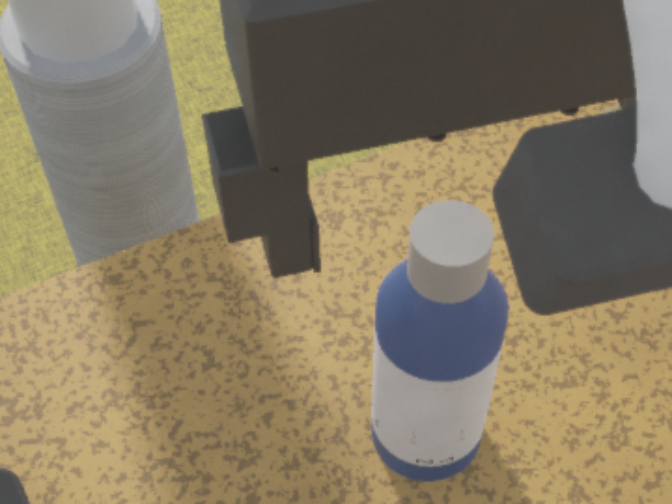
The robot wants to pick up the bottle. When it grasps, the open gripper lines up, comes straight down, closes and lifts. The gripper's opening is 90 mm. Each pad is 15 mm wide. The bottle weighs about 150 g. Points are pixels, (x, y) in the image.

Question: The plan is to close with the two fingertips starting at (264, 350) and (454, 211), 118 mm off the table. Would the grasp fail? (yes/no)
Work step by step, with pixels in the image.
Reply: Way in: clear.
The fingers overlap it by 22 mm from their tips.
They only catch its edge, so the first finger pushes it aside.
Answer: yes
